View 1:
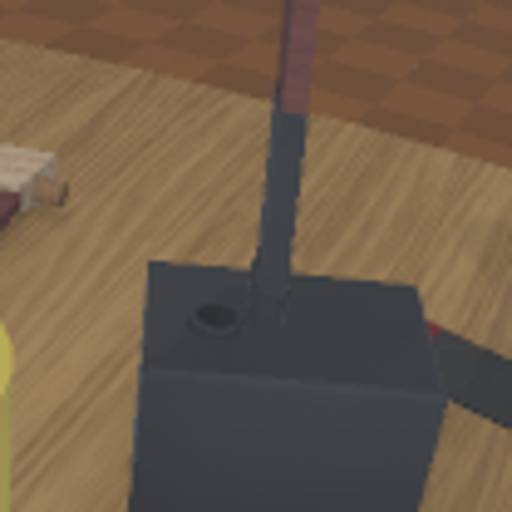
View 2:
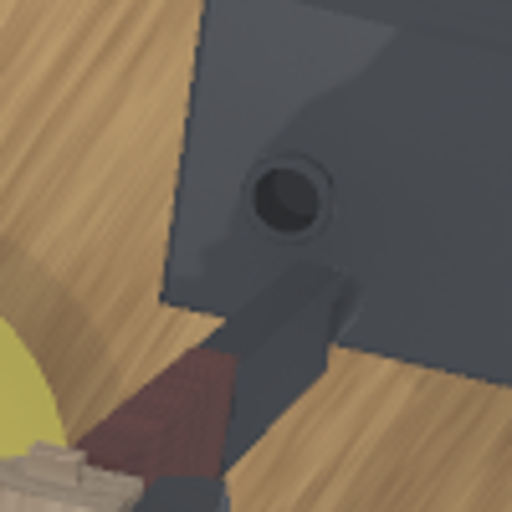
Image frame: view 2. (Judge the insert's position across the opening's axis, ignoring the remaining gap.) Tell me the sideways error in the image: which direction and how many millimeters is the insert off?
Right, 5.3 mm
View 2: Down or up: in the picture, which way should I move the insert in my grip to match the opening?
up
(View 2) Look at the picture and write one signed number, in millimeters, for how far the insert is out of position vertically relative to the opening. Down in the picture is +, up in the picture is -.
+8.5 mm
